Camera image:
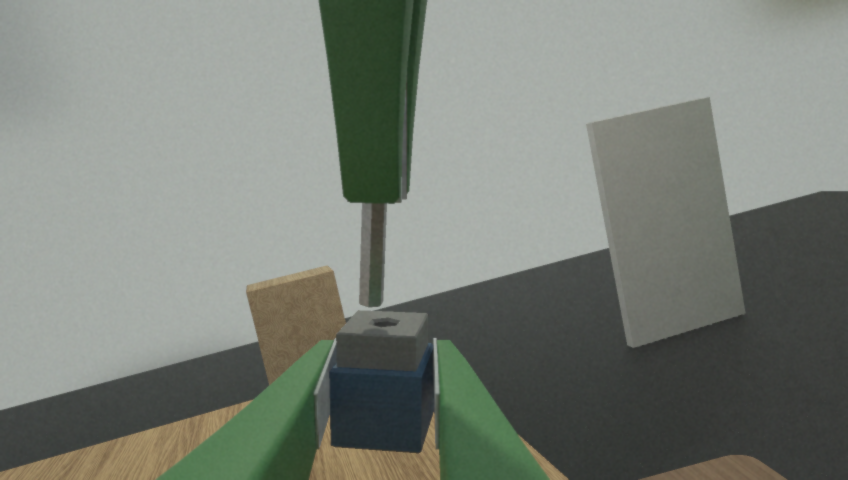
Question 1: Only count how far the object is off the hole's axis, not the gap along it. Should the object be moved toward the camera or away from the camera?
away from the camera
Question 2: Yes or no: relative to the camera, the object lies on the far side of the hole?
No
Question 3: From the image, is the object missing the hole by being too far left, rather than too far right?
Yes
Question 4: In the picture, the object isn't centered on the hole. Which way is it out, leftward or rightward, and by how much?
Leftward, 3.3 mm
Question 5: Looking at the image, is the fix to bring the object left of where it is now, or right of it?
The fix is to bring it right.
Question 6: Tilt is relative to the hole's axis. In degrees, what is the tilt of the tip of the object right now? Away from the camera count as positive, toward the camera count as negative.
+4°
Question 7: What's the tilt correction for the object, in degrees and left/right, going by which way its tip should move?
2° right
